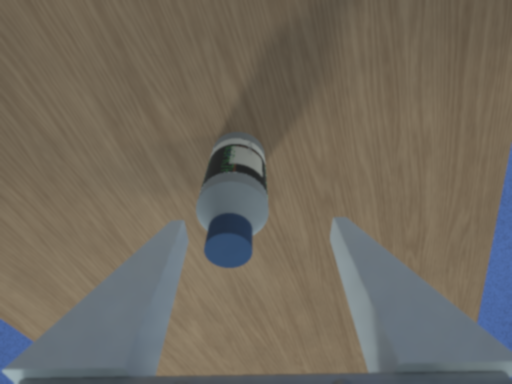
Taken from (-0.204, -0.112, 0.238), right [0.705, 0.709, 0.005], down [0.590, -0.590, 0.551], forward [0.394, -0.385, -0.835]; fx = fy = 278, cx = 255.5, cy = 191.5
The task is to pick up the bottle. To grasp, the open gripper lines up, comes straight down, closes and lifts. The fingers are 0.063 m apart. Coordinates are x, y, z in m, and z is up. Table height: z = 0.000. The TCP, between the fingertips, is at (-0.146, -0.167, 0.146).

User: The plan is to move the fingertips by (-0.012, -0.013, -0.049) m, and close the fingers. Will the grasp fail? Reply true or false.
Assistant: true

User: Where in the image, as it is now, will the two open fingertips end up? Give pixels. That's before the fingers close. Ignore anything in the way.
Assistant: (173, 176) and (281, 174)

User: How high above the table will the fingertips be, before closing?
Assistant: 0.097 m

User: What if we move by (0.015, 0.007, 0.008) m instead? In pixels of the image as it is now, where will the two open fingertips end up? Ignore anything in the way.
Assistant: (220, 252) and (370, 249)

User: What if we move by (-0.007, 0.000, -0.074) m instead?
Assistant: (200, 148) and (297, 146)

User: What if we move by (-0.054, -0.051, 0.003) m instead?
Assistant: (9, 230) and (158, 227)

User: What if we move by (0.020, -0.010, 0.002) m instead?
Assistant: (206, 268) and (340, 265)

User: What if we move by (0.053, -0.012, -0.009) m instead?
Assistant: (254, 282) and (368, 280)

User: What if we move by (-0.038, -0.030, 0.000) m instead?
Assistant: (70, 221) and (218, 218)

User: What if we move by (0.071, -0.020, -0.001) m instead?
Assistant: (266, 314) and (378, 312)

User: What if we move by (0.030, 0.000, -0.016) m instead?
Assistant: (238, 241) and (358, 239)
